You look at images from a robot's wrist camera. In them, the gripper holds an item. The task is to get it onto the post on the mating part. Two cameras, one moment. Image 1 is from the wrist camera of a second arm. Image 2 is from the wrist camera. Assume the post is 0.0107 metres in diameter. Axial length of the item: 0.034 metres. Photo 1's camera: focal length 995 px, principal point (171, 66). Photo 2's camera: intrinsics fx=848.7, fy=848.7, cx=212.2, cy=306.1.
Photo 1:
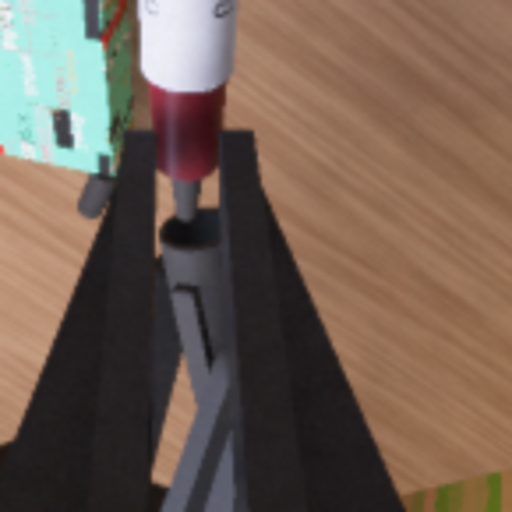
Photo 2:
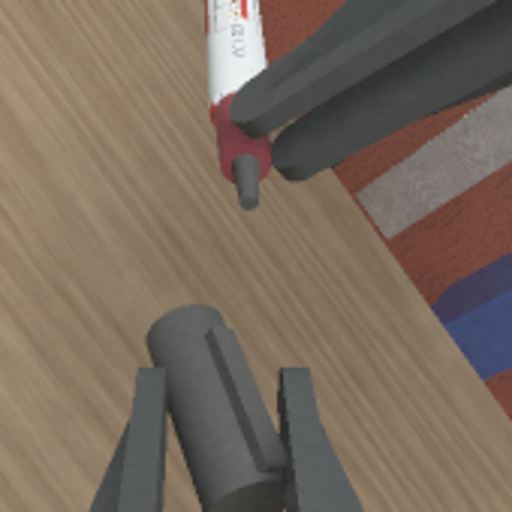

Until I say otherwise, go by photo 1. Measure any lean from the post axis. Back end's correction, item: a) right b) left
b
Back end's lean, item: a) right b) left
a
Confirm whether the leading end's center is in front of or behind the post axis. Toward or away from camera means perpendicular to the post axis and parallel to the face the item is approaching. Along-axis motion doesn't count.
Behind
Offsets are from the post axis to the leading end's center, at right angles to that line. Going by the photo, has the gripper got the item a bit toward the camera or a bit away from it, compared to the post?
A bit away from the camera, 16.5 mm.
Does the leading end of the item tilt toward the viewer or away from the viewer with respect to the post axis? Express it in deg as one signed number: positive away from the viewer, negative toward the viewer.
12
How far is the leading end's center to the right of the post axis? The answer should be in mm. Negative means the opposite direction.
1.7
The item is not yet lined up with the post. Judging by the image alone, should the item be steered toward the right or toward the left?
Toward the left
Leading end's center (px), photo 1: (196, 226)
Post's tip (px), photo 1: (186, 212)
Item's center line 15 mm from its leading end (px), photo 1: (211, 297)
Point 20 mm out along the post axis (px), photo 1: (185, 304)
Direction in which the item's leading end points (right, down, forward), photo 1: [-0.18, -0.90, -0.39]
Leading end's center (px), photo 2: (184, 331)
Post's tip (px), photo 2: (249, 203)
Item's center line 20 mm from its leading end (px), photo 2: (220, 426)
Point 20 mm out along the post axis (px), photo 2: (256, 286)
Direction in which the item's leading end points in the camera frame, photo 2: [-0.30, -0.72, 0.62]
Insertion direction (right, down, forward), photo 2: [-0.03, -0.75, 0.67]
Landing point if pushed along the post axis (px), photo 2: (183, 252)
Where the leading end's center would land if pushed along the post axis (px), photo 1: (198, 141)
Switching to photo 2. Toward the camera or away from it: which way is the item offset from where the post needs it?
Away
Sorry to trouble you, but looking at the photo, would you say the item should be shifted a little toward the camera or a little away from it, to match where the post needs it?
toward
